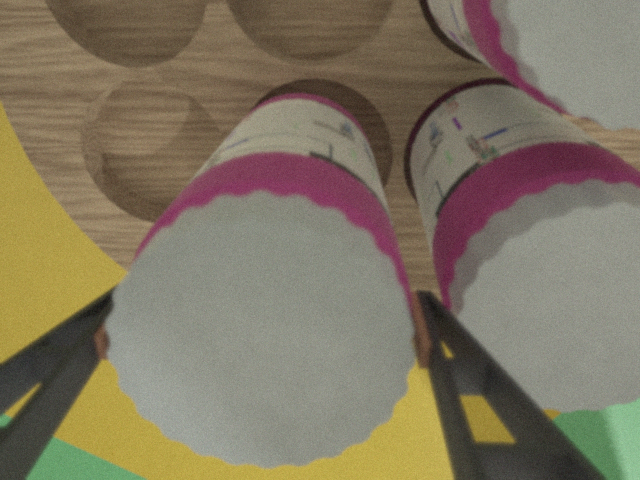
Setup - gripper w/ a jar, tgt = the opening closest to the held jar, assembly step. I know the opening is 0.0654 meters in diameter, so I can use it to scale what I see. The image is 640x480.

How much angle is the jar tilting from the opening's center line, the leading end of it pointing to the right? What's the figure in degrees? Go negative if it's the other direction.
-2
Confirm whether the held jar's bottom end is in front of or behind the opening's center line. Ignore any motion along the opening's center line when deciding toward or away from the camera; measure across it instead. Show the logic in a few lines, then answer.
Leading end at [300, 166], opening at [314, 158]
Gap along the axis ≈ 5.8 mm
Pushed straight in, it lands at [302, 161]
Its miss has a component of 6.7 px away from the viewer
Scale that way ≈ 2.24 px/mm
Offset = 6.7 / 2.24 = 3.0 mm
So: behind
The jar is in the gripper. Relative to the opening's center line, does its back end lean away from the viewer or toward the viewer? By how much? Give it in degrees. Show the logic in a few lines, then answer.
If it were straight, the jar would be seen about 21° from end-on
It's seen about 17° from end-on
Its back end leans 21 - 17 = 4° toward the viewer, so its leading end points away from the viewer
So: 4° toward
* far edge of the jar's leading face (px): [283, 224]
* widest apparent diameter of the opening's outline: 155 px
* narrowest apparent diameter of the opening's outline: 147 px
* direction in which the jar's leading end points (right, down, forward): [0.03, -0.41, 0.91]
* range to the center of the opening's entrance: 20.7 cm
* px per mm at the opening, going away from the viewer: 2.3
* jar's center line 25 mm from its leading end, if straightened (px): [292, 189]
